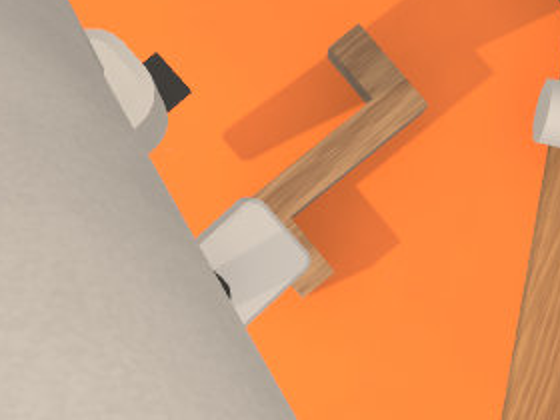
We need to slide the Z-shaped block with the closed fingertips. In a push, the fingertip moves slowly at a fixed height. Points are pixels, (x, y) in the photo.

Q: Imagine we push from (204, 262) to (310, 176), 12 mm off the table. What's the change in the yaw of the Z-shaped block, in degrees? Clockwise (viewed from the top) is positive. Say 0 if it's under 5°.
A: 0
